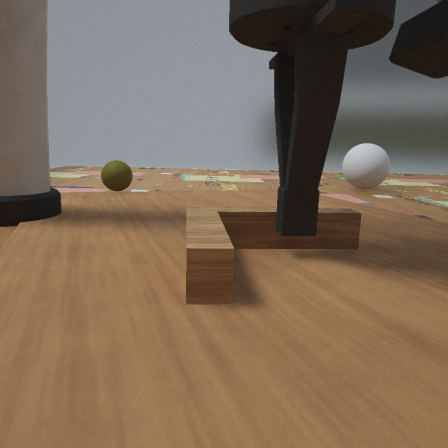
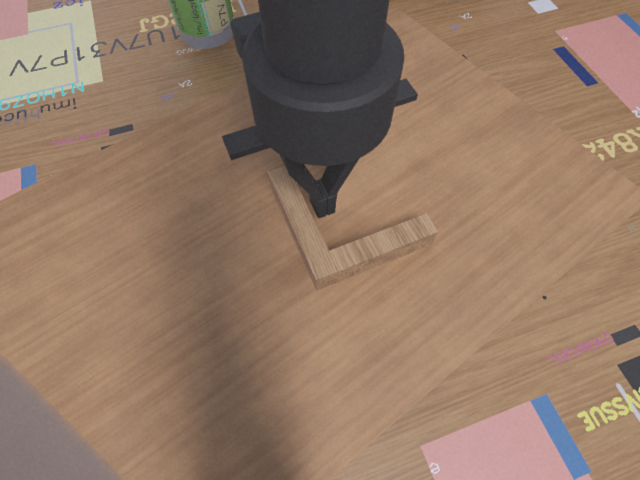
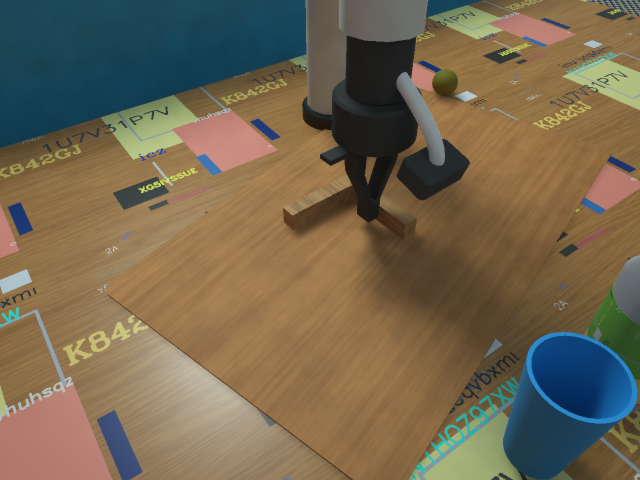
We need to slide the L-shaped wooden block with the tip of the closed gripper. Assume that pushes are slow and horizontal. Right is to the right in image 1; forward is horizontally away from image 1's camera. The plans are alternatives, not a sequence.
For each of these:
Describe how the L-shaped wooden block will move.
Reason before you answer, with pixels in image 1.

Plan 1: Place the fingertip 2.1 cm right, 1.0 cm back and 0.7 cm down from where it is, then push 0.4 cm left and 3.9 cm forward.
Center of mass: [246, 235]
Path: [335, 249] to [313, 234]
Looking along the push, its line passes 5.0 cm right of the center of mass.
Pushing on the right turns it counterclockwise.
Answer: It slides, and turns counterclockwise by about 15° (seen from above).

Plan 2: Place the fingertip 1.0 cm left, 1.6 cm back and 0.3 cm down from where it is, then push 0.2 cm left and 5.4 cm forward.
Center of mass: [246, 235]
Path: [282, 243] to [268, 224]
Looking along the push, its line passes 1.9 cm right of the center of mass.
Pushing on the right turns it counterclockwise.
Answer: It slides, and turns counterclockwise by about 10° (seen from above).
